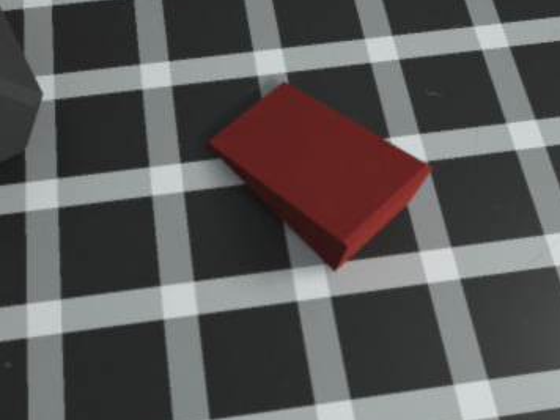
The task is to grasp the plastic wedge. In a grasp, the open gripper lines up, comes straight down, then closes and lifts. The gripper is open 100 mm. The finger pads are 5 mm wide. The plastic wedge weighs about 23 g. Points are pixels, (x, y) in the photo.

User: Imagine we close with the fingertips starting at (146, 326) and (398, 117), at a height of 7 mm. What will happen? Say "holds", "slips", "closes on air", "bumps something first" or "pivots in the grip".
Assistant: holds
